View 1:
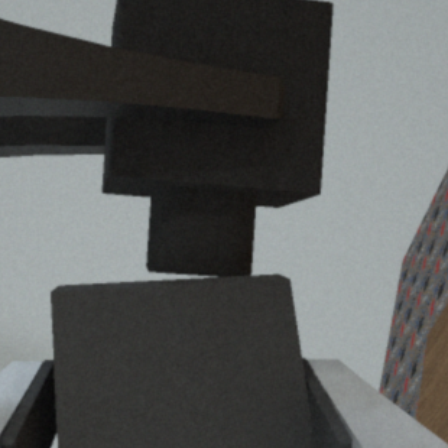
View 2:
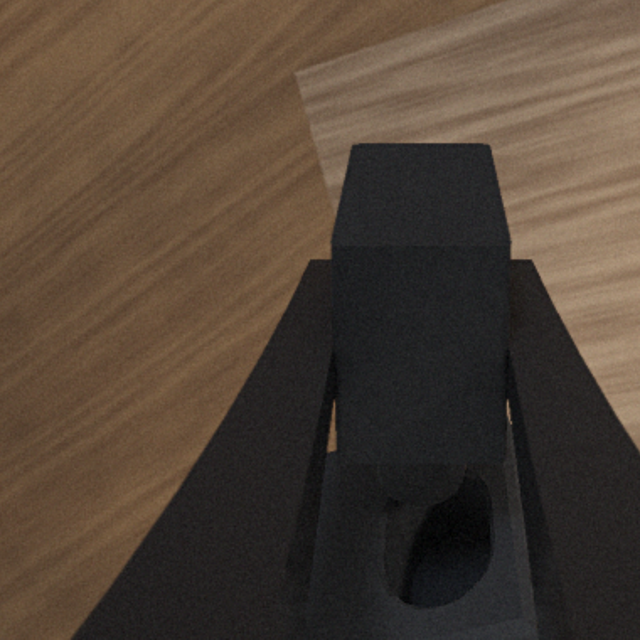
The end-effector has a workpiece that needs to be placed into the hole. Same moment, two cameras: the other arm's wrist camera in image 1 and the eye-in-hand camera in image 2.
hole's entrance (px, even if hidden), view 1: x=149, y=298
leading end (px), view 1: x=198, y=275
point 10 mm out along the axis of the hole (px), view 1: x=145, y=246
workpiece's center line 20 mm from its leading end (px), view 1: x=205, y=167
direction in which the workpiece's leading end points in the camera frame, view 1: [-0.06, 1.00, 0.01]
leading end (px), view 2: x=421, y=461
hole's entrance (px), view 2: x=435, y=531
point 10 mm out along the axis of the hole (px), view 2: x=416, y=483
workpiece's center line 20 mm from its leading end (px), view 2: x=421, y=352
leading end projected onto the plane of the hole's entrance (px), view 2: x=428, y=480
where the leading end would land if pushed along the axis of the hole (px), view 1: x=200, y=296

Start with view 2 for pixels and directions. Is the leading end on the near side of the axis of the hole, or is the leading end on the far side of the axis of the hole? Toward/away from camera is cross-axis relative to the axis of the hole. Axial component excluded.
far side

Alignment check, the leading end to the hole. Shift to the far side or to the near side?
near side

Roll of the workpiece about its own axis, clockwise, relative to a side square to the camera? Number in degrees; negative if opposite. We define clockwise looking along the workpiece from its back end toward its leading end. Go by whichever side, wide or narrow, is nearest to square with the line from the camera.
0

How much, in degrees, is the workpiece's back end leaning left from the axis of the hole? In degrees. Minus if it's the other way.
-18

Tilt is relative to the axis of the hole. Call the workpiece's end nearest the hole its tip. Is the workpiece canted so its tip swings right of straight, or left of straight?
Left

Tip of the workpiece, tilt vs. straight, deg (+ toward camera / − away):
2°

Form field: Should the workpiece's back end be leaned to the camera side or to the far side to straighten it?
The back end should be leaned 2° to the camera side.

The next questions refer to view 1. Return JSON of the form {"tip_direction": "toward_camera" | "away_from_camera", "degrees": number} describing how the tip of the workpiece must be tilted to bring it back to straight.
{"tip_direction": "toward_camera", "degrees": 15}

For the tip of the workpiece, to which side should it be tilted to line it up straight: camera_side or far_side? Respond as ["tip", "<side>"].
["tip", "camera_side"]
